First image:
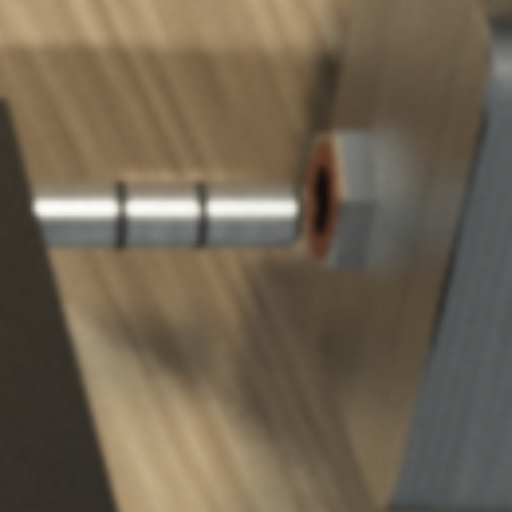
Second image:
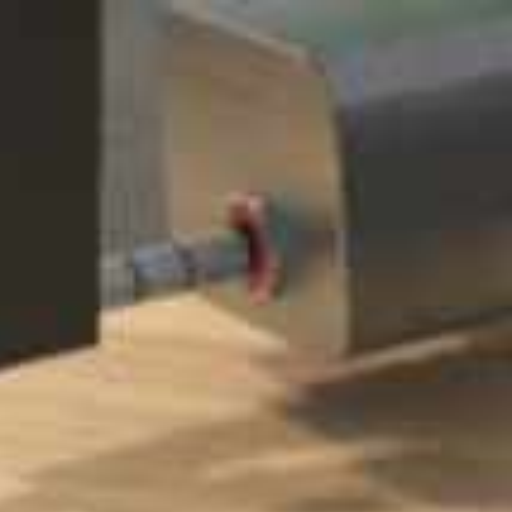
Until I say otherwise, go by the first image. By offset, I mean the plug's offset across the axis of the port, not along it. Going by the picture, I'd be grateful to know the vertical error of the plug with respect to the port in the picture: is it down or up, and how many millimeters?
Down, 1.5 mm
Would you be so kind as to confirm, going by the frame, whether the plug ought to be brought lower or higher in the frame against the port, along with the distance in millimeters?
Higher, 1.5 mm
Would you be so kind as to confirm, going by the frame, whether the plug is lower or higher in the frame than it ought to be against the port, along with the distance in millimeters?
Lower, 1.5 mm
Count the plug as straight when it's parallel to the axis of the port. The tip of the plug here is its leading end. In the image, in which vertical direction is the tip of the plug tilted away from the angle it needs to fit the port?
Up
